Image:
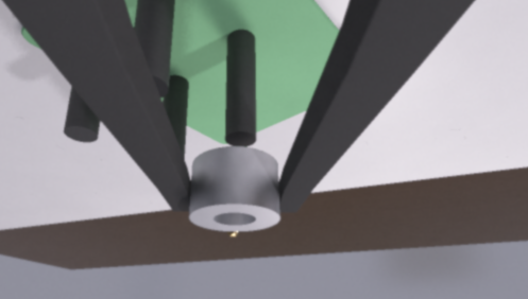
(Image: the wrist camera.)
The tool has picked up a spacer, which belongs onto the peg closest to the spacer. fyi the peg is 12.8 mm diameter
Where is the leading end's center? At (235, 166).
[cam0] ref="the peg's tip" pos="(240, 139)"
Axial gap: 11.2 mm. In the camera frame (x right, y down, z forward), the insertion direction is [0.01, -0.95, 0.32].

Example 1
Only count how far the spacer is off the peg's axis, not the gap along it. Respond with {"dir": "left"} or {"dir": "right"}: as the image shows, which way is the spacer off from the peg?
{"dir": "left"}
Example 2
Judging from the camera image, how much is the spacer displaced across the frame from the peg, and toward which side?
2.2 mm toward the left
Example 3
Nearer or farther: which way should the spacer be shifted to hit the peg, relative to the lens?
Nearer
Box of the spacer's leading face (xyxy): [192, 145, 278, 183]
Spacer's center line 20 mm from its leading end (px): (234, 214)
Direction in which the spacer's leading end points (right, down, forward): [0.01, -0.95, 0.33]
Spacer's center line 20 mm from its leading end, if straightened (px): (234, 214)
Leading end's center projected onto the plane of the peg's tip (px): (235, 141)
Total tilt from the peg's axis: 0 degrees
